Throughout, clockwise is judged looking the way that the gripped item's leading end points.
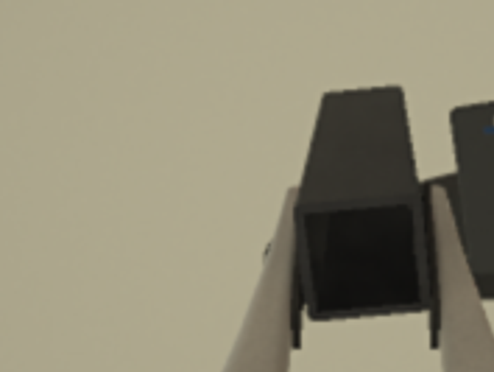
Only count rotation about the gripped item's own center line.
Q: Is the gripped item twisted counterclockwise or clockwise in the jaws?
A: counterclockwise
